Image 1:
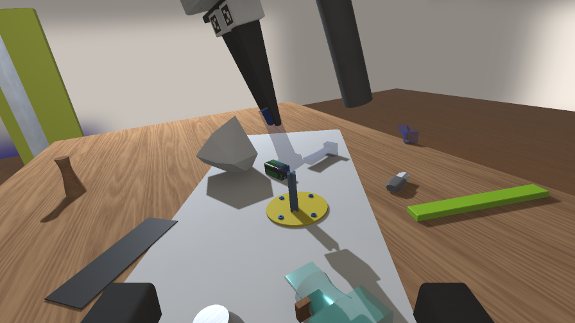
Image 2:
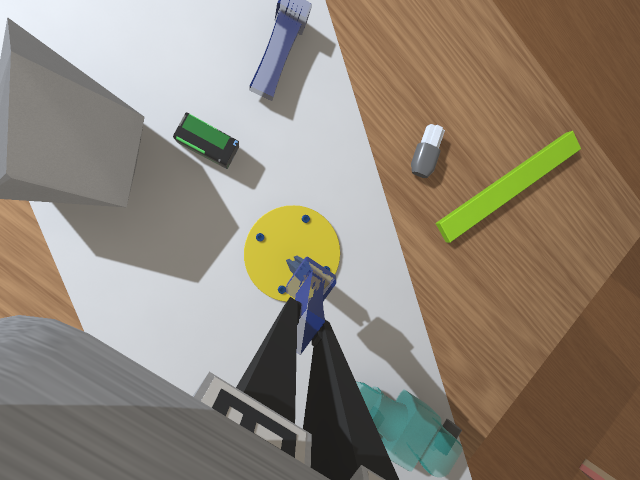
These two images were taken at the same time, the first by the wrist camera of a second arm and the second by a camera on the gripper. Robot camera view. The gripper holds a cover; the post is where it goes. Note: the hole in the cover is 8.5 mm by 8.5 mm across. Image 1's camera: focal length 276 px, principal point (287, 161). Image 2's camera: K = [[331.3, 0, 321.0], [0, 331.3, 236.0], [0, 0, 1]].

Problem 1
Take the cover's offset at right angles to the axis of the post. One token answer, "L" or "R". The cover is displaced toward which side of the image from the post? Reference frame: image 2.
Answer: R
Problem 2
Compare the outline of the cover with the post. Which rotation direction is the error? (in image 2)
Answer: Counterclockwise
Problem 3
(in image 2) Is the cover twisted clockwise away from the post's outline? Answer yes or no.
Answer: No
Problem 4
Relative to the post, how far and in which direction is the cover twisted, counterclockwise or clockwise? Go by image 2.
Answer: It's twisted 35° counterclockwise.
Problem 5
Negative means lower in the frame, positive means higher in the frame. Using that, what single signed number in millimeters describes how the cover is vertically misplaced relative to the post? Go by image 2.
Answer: -3.5 mm
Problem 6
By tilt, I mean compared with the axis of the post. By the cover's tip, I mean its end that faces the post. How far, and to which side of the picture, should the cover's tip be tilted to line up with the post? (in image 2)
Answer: 14° to the left
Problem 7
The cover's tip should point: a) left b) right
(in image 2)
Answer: a
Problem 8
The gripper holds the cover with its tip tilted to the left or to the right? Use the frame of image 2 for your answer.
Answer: The tip is tilted to the right.
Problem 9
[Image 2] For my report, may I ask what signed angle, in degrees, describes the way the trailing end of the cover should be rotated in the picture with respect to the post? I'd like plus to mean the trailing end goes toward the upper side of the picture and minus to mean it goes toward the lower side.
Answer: +7°
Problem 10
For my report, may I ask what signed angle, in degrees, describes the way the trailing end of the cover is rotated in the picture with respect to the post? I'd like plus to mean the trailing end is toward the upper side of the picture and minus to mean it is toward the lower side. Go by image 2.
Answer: -7°
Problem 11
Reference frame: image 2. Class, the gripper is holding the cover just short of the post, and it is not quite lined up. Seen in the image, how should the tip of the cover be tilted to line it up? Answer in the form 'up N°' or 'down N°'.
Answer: down 7°
